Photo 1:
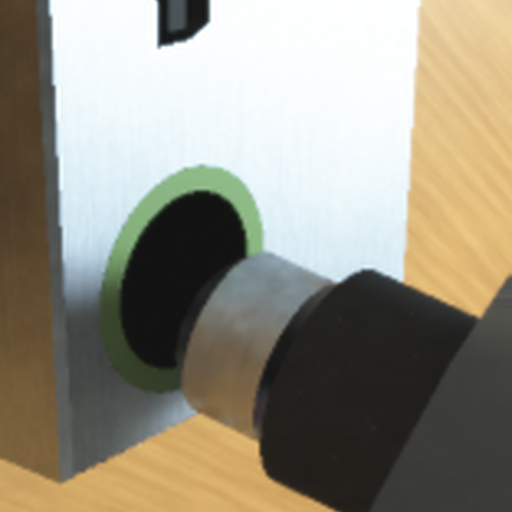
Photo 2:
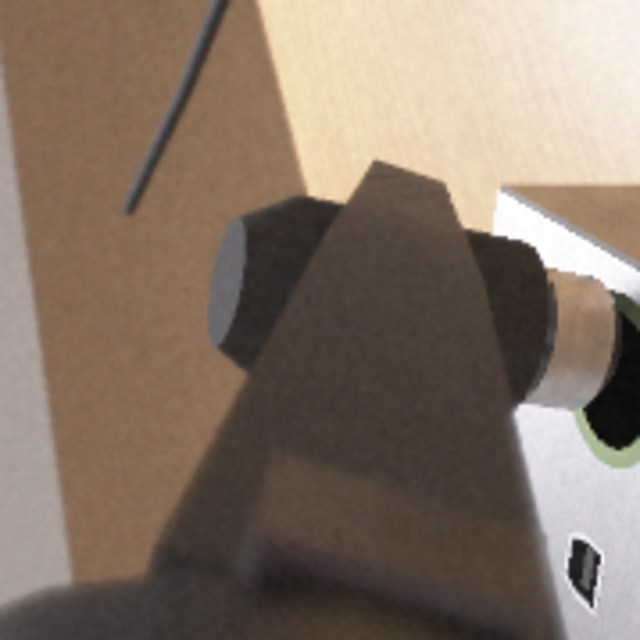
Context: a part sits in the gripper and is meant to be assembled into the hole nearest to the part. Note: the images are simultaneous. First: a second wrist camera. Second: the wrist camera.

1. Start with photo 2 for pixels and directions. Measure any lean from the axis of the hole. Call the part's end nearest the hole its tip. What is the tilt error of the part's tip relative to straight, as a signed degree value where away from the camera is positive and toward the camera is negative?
-2°

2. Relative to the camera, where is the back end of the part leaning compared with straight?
Away from the camera

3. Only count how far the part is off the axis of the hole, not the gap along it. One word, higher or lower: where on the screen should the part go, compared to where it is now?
lower

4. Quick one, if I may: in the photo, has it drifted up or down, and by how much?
Up, 5 mm

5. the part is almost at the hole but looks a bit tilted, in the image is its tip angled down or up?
its tip is angled down.

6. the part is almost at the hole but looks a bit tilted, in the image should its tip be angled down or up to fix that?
its tip should be angled up.

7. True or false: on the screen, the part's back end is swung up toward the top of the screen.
True
